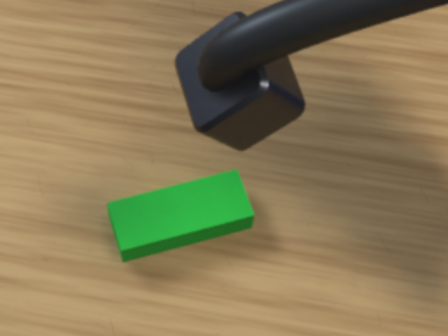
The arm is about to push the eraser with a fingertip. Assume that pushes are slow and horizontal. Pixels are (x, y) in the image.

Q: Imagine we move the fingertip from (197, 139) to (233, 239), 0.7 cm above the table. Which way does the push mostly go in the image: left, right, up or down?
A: down

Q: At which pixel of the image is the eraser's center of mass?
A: (180, 215)

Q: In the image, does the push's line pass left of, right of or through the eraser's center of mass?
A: Right of it

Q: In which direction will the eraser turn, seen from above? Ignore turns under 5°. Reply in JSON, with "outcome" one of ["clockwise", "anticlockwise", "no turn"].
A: {"outcome": "clockwise"}
